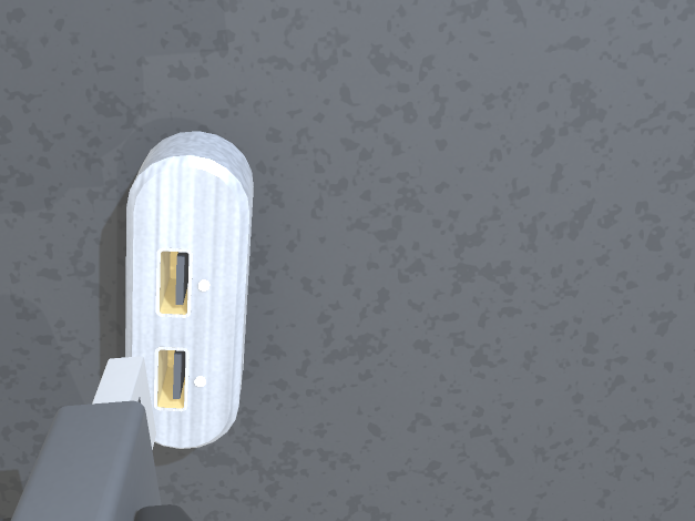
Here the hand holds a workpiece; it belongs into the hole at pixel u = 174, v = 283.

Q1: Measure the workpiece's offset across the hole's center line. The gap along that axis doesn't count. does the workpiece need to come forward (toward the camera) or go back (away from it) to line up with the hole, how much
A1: back, 7.2 mm
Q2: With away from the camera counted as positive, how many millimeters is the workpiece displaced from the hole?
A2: -7.2 mm
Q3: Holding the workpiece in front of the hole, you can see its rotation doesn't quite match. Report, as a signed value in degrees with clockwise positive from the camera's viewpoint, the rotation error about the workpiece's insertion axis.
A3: -9 degrees
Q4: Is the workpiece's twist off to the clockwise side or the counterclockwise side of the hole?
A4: counterclockwise
